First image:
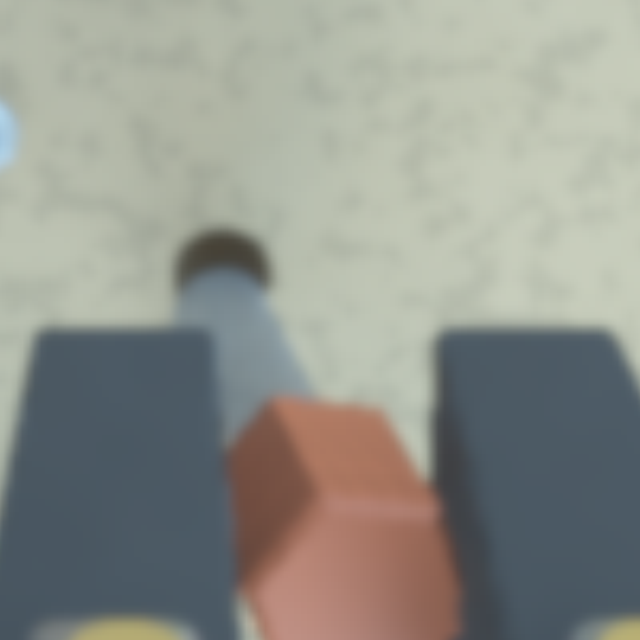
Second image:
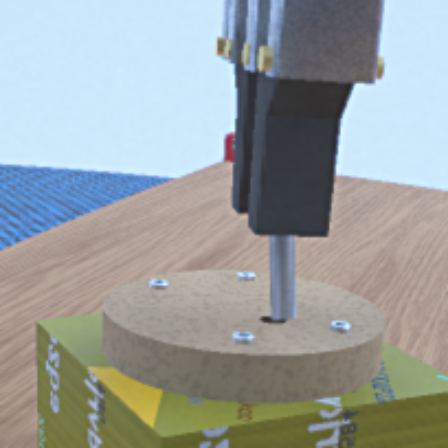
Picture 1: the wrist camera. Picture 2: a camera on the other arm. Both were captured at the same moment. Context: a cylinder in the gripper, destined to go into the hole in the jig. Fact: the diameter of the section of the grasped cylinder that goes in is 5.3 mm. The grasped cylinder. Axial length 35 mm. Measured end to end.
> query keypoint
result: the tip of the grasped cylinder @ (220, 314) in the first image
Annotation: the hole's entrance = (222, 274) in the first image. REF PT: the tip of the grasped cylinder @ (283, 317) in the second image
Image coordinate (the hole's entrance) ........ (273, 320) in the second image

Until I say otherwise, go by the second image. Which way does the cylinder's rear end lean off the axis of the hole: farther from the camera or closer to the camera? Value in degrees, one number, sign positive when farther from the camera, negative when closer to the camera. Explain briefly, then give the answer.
If it were straight, the cylinder would be seen about 73° from end-on
It's seen about 80° from end-on
Its rear end leans 80 - 73 = 7° farther from the camera, so its leading end points closer to the camera
Answer: +7
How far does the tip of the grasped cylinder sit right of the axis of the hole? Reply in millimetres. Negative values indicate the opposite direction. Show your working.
Leading end at (283, 317), hole at (273, 320)
Gap along the axis ≈ 0.6 mm
Pushed straight in, it lands at (283, 320)
Its miss has a component of 10.5 px right
Scale that way ≈ 4.82 px/mm
Offset = 10.5 / 4.82 = 2.2 mm
Answer: +2.2
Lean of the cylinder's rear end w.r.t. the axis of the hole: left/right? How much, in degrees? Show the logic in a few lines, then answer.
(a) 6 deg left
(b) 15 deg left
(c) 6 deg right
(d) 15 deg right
Leading end at (283, 317)
10 mm back along its center line: (282, 270)
If it were straight, that would be at (287, 271)
The difference has a component of 5.1 px left
At about 4.89 px/mm, that's 5.1 / 4.89 = 1.0 mm
Its rear end leans asin(1.0 / 10) = 6° that way, so its leading end points right
Answer: a
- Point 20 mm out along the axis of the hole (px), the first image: (239, 451)
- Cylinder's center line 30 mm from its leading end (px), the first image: (340, 558)
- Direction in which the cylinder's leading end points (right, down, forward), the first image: [-0.14, -0.28, 0.95]
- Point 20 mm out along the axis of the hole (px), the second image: (280, 226)
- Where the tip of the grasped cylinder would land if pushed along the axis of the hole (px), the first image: (220, 310)
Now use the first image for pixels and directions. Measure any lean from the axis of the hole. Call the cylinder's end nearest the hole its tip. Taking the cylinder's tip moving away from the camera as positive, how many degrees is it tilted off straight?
3°
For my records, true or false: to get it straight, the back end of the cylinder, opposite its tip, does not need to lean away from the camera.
False
